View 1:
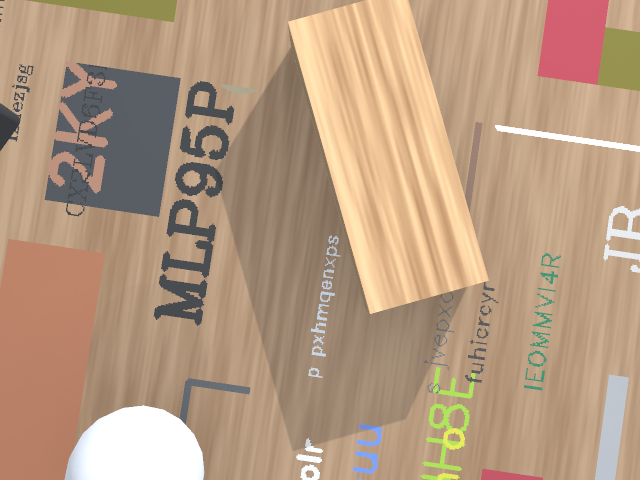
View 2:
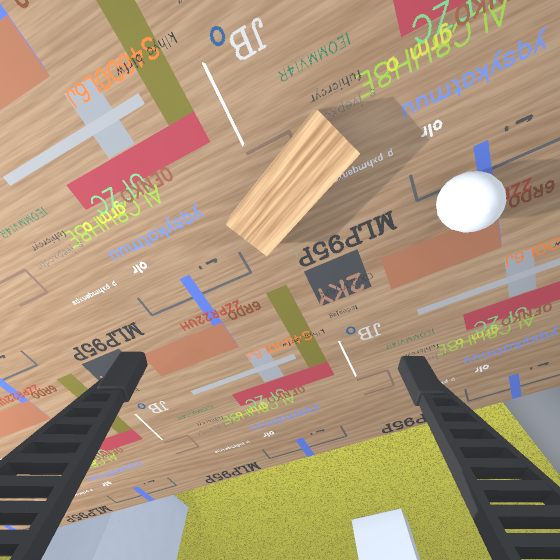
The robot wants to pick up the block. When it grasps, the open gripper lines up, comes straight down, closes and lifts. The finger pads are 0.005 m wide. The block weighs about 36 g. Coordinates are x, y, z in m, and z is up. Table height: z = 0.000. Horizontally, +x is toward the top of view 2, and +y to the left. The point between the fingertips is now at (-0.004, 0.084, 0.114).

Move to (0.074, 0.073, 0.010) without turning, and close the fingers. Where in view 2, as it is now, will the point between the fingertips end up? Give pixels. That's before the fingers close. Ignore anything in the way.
(293, 131)

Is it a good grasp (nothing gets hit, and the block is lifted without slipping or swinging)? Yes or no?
No

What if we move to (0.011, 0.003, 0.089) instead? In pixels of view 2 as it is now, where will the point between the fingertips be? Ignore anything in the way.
(454, 295)

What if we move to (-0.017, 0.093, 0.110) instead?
(253, 376)

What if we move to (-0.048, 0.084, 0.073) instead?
(275, 368)

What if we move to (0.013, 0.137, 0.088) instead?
(155, 290)
